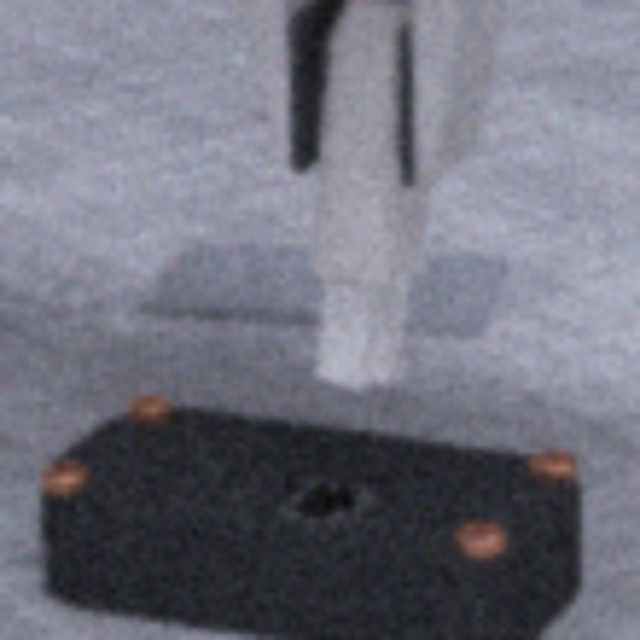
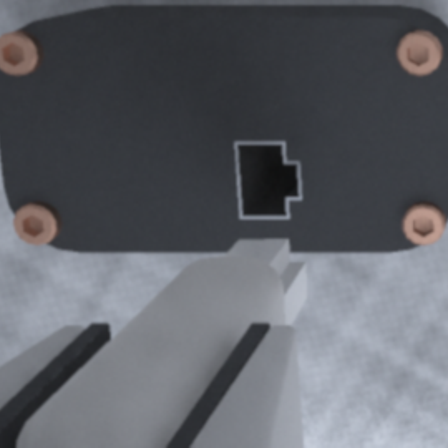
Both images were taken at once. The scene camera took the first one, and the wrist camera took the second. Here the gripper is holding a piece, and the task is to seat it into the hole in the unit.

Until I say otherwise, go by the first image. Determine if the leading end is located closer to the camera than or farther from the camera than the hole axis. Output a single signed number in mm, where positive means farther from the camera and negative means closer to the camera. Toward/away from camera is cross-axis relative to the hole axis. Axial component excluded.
-9.1

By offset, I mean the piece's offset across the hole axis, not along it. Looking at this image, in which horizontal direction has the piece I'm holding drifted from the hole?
To the right.

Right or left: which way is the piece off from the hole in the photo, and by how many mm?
Right, 4.7 mm
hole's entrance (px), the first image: (323, 501)
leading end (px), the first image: (355, 373)
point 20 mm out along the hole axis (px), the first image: (321, 367)
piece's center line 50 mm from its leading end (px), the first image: (389, 19)
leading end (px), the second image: (266, 280)
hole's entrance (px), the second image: (262, 180)
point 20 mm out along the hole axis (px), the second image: (211, 228)
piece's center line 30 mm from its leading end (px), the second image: (185, 391)
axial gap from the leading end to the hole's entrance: 22.4 mm
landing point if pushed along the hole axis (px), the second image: (313, 218)
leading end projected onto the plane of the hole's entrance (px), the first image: (357, 526)

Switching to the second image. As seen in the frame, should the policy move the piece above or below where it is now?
Above

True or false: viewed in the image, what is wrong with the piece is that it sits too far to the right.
True
